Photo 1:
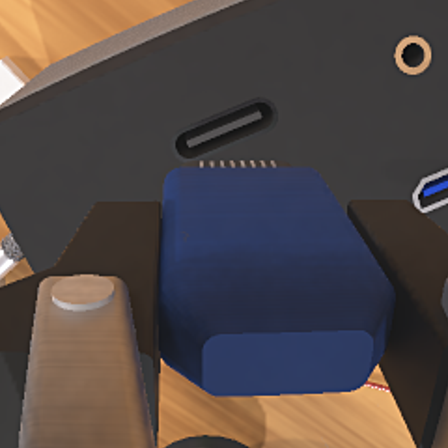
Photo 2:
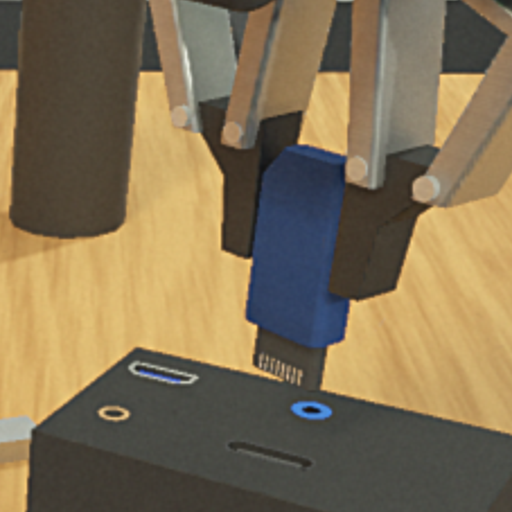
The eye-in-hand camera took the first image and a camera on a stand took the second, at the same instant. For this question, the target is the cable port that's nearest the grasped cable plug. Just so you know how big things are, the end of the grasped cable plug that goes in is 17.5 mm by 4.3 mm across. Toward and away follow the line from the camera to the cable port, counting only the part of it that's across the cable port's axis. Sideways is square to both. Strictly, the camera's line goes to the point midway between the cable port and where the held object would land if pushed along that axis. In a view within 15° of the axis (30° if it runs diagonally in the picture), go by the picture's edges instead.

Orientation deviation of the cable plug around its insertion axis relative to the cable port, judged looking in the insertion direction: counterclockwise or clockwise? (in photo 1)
clockwise
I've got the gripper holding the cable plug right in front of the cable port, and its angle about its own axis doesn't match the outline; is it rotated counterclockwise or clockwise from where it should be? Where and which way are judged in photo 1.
It's rotated 23.1° clockwise from where it should be.
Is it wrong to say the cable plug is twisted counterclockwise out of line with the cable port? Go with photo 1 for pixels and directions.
Yes
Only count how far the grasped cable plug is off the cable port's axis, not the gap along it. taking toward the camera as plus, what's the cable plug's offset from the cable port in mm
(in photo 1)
-2 mm
